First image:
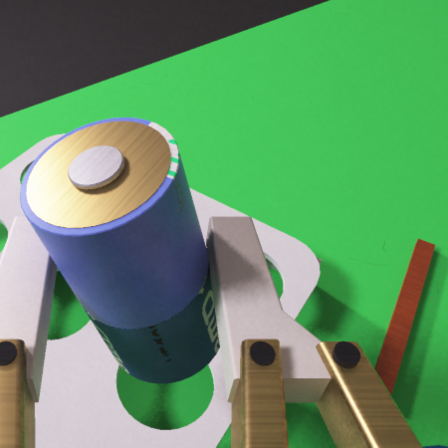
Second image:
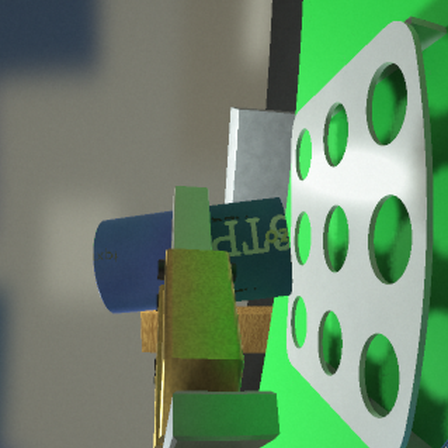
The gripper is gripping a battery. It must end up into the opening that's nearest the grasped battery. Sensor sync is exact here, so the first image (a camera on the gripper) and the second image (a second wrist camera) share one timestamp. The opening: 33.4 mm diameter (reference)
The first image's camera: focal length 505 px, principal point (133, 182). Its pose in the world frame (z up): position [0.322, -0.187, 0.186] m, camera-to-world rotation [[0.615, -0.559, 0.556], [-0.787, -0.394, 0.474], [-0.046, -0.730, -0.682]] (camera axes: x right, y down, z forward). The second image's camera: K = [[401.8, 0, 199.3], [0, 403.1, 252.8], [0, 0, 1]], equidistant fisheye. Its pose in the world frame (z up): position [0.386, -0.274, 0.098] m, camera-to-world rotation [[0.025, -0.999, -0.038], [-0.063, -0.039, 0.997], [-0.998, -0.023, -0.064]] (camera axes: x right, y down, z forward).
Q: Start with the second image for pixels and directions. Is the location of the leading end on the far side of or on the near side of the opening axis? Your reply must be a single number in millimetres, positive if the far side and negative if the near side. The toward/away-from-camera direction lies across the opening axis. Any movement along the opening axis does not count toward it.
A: -3
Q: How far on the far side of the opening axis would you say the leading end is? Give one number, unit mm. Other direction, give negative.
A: -3
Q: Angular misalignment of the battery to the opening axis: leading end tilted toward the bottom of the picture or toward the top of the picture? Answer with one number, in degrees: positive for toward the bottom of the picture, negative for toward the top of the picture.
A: -8
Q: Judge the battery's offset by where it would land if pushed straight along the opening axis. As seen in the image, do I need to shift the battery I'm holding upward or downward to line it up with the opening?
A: upward
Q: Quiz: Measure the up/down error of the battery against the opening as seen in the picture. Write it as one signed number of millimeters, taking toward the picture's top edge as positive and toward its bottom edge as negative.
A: -4 mm
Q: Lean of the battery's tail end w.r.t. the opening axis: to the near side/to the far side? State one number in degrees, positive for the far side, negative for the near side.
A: 10
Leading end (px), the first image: (166, 325)
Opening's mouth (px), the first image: (165, 379)
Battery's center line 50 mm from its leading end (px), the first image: (113, 206)
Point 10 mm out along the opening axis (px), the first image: (164, 364)
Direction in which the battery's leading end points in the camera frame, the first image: [0.27, 0.70, 0.67]
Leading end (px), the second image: (285, 246)
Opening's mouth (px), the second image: (388, 239)
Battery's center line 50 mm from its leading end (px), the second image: (139, 263)
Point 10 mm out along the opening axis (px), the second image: (364, 238)
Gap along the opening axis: 42 mm
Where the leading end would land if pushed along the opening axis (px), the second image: (391, 249)
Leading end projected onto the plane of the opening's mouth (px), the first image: (166, 392)
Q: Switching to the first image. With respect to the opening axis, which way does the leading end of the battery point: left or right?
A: Right
